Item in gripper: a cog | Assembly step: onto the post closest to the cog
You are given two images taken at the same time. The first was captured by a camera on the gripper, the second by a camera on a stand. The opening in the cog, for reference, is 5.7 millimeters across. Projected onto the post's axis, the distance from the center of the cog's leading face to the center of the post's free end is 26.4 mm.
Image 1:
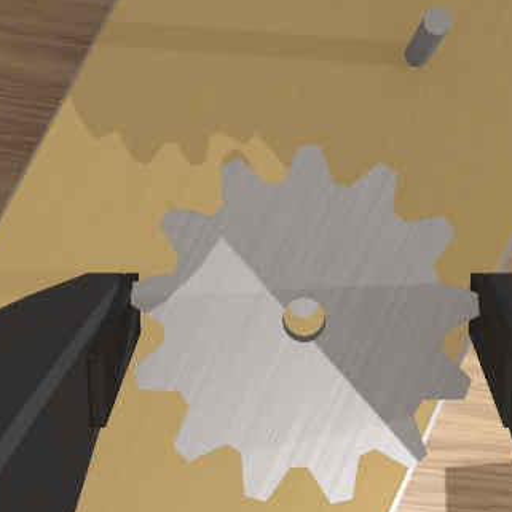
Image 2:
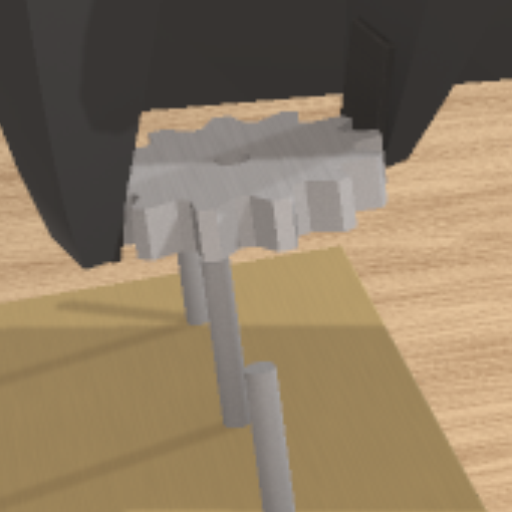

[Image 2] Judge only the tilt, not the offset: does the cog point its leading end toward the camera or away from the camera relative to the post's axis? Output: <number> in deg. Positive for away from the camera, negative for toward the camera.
0
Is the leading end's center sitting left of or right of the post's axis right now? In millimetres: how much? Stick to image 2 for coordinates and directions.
0.1 mm right
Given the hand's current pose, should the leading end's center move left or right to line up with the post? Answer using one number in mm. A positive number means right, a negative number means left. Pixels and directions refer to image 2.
-0.1
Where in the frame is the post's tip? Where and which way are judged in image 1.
[303, 302]
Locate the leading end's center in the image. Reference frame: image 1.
[304, 315]
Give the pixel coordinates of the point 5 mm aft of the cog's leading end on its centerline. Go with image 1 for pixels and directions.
[304, 318]
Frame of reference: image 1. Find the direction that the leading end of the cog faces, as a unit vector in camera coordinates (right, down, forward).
[0.00, 0.16, 0.99]
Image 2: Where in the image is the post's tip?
[259, 367]
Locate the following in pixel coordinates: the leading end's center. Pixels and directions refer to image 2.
[238, 208]
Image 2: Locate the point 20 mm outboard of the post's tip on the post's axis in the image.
[243, 248]
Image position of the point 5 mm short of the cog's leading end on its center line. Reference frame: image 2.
[234, 177]
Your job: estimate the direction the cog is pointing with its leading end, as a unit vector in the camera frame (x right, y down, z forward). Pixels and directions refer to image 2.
[0.13, 0.93, 0.34]
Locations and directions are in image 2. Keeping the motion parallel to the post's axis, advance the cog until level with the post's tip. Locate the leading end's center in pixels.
[260, 367]
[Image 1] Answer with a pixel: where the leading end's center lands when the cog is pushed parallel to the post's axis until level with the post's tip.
[304, 302]
